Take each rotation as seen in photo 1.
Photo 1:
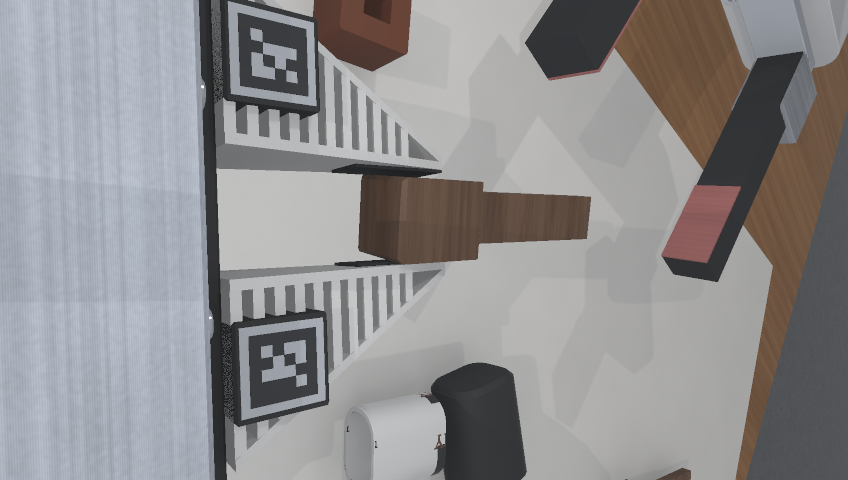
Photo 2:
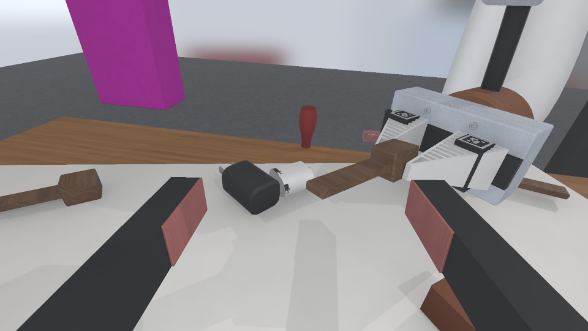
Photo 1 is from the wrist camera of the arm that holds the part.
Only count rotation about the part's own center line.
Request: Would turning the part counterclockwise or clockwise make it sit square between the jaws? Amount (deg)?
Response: 9° counterclockwise
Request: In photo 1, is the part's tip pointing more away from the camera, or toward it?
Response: away
